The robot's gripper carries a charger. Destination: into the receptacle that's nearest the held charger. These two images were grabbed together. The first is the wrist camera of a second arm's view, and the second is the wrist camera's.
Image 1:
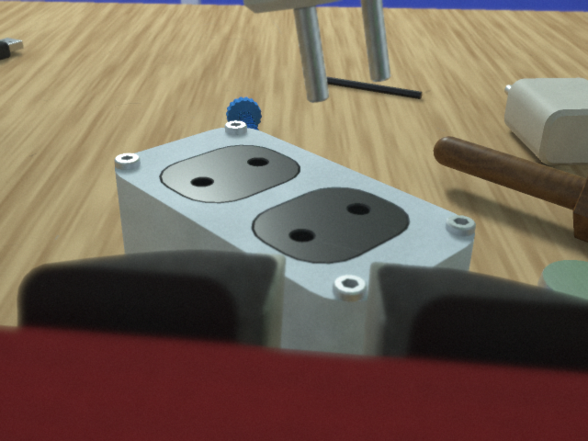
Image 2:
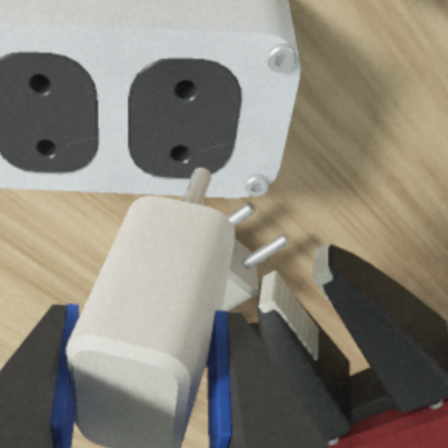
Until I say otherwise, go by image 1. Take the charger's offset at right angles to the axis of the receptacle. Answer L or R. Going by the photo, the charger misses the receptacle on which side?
R
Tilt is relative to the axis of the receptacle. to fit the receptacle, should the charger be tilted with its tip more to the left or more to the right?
left
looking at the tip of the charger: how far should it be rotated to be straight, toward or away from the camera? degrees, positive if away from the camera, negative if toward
+9°
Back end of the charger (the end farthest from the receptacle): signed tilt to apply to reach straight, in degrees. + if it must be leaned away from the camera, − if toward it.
-9°
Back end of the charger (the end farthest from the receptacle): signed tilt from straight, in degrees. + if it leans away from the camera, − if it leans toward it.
9°
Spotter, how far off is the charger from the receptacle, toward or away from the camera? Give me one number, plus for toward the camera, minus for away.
+2.8 mm
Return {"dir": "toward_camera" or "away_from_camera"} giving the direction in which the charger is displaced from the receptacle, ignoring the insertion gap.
{"dir": "toward_camera"}
